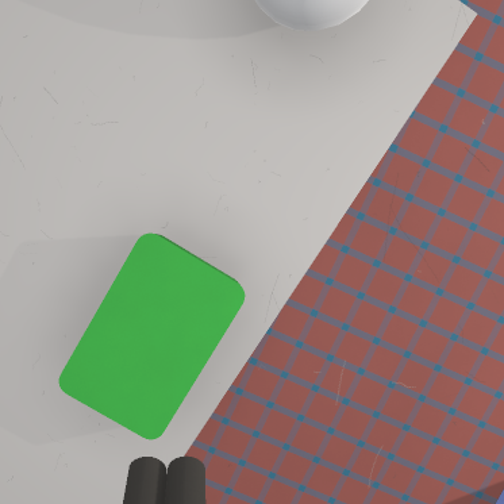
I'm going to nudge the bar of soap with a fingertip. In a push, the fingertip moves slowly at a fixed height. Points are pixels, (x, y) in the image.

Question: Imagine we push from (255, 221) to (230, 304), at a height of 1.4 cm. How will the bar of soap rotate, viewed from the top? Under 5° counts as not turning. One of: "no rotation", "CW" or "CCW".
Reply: CW
